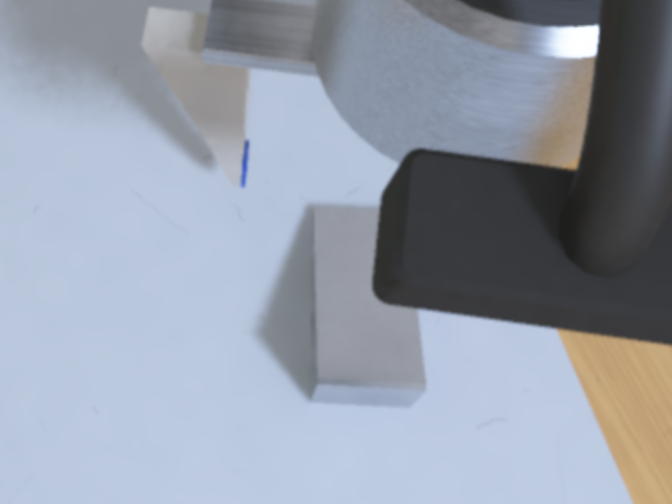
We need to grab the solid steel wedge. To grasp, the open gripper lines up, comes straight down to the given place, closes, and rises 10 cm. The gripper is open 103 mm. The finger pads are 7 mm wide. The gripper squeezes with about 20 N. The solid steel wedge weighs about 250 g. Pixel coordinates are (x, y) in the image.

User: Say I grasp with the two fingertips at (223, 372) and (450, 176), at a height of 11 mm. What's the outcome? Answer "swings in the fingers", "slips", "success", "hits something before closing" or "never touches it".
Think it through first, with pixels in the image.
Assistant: Way in: clear.
The fingers overlap it by 5 mm from their tips.
They meet a corner or a slope.
That's too steep for friction to hold.
Answer: slips
